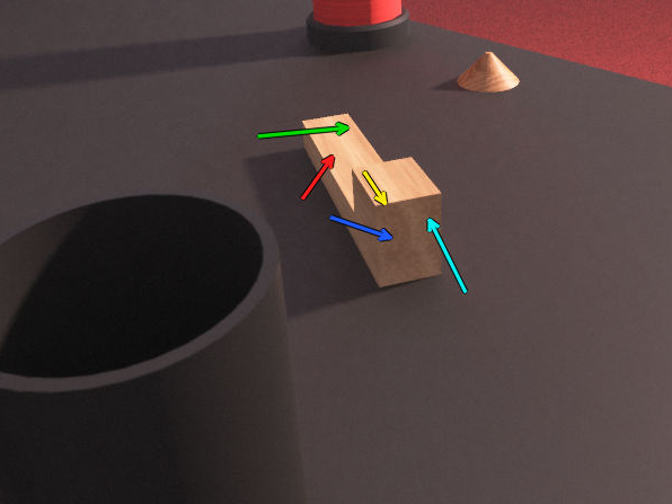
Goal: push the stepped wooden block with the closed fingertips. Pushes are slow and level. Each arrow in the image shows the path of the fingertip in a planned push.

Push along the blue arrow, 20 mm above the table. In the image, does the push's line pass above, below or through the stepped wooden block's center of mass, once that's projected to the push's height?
Below it

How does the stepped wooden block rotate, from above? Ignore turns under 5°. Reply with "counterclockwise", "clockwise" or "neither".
counterclockwise
